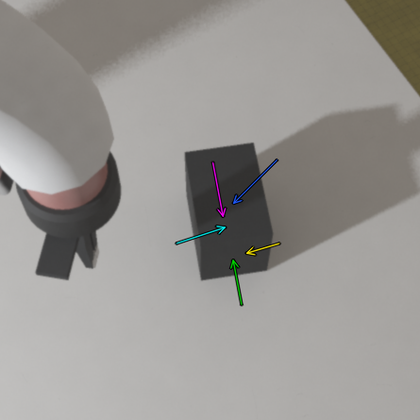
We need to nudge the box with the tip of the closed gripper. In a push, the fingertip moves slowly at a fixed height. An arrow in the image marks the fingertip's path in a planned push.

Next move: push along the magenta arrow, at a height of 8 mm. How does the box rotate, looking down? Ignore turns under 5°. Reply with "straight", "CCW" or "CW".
straight
